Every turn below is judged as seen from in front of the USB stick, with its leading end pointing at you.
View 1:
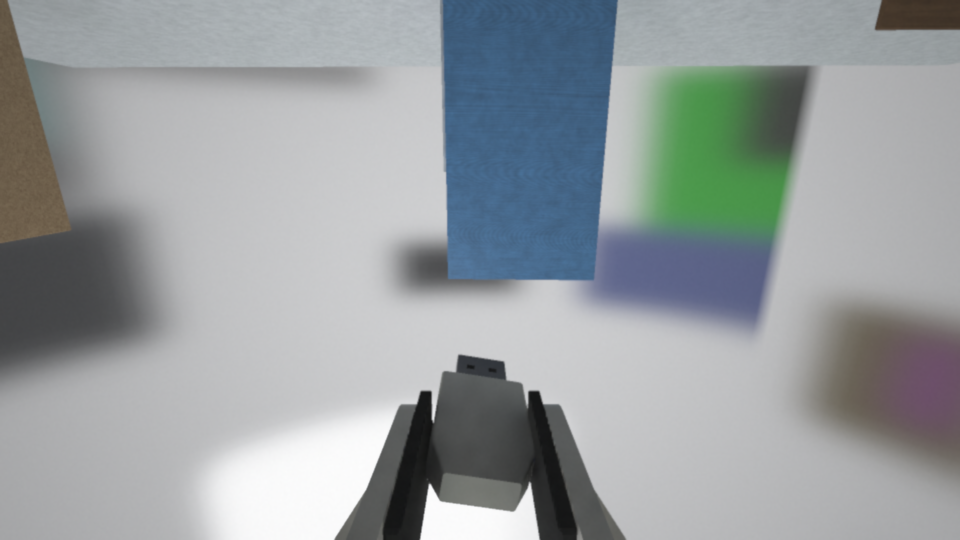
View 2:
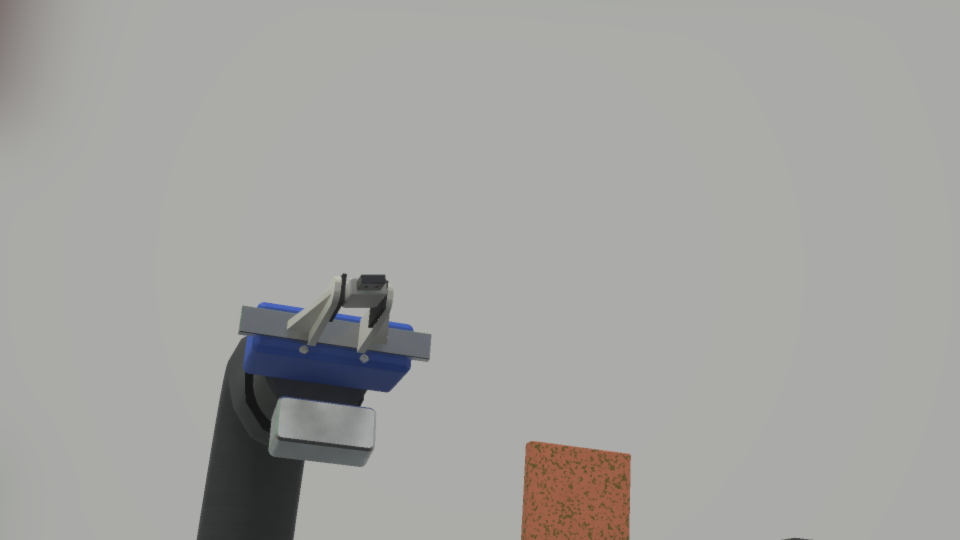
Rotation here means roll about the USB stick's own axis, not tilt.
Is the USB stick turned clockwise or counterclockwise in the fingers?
counterclockwise
